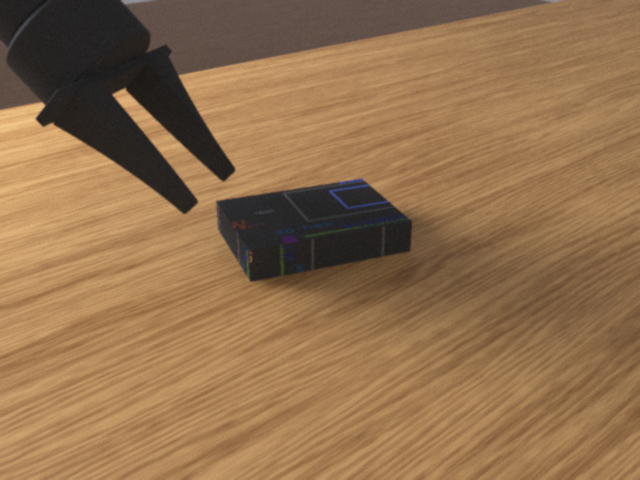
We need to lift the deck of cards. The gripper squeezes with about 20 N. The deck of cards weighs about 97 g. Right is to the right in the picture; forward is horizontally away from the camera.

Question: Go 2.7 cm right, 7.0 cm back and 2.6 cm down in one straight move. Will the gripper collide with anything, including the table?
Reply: Yes
